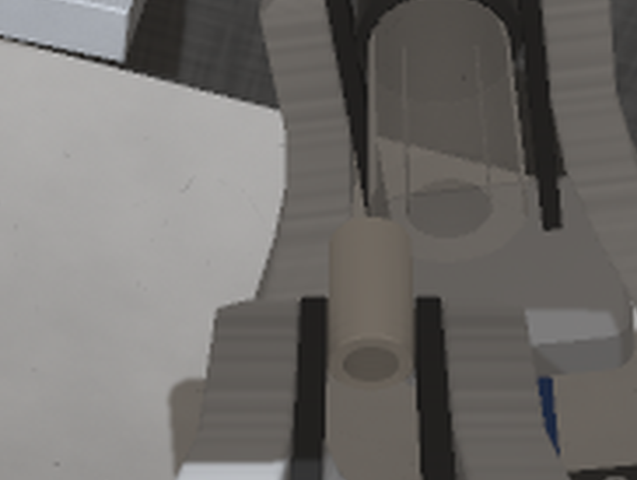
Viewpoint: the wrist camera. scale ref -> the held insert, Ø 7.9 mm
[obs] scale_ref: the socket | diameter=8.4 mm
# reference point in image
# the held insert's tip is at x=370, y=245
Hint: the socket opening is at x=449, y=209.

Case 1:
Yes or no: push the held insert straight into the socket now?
No. Move the held insert 8 mm right. Then push it straight in.
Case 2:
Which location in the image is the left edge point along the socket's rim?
x=406, y=210
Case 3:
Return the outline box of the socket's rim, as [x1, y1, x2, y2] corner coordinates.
[406, 179, 491, 238]
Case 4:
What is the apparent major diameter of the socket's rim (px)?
85
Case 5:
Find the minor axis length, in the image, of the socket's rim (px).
59
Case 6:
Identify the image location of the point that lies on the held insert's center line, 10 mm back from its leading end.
x=371, y=327
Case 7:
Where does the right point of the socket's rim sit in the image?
x=491, y=207
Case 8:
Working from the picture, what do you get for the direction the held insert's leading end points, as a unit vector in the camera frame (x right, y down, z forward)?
[-0.03, -0.67, 0.74]
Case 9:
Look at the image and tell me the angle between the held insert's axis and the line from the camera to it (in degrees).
48
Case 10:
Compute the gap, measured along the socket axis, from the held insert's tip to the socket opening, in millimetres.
5
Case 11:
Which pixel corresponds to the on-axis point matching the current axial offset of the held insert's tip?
x=451, y=244
